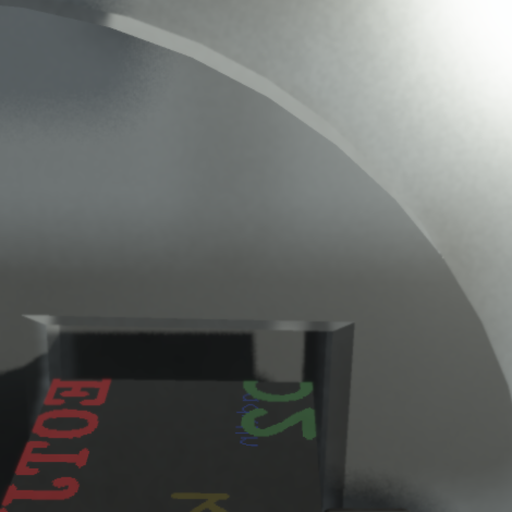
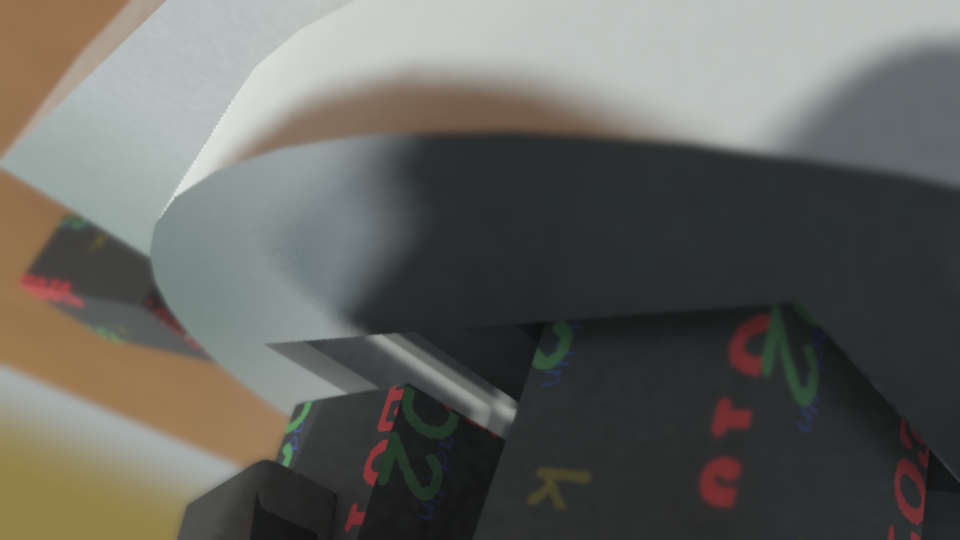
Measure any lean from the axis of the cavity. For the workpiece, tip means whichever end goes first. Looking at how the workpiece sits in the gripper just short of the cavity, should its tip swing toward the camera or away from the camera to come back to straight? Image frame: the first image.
Its tip should swing 7° away from the camera.
